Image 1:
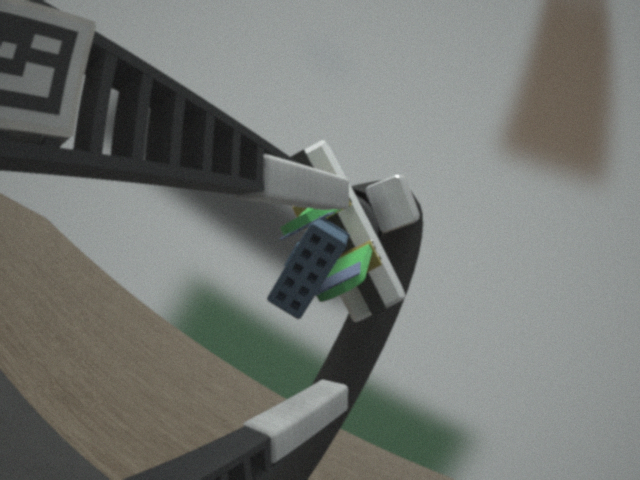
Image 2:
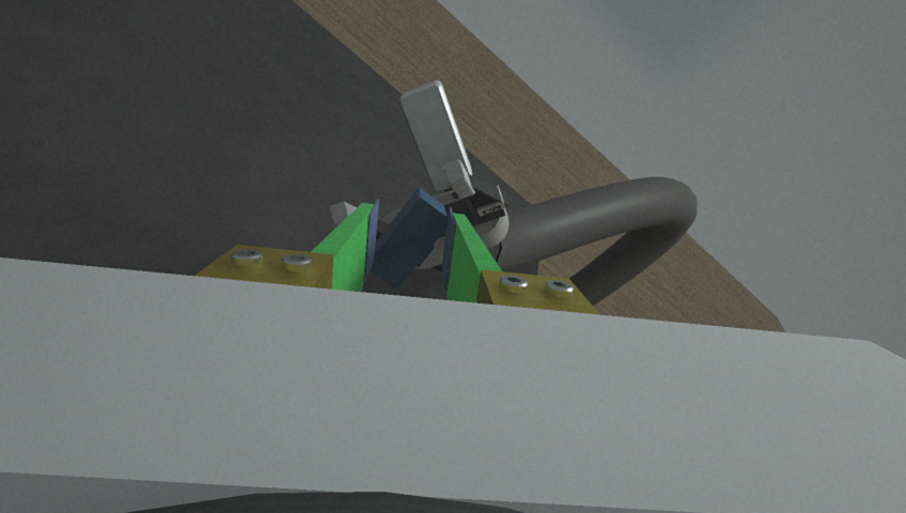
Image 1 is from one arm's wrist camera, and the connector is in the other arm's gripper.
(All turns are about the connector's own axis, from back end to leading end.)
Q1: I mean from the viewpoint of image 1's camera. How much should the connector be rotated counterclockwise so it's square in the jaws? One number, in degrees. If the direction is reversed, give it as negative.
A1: -31
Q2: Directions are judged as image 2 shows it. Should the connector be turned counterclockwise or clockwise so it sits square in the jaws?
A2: Counterclockwise
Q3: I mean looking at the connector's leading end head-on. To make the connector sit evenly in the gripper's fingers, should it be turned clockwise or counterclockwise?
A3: Clockwise
